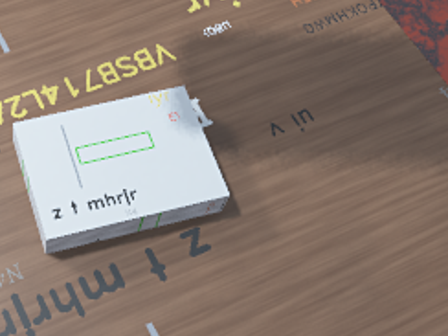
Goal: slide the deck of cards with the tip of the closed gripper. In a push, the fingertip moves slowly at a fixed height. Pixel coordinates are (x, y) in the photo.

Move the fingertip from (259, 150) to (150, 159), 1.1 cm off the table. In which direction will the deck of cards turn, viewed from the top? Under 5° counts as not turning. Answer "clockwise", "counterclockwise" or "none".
none
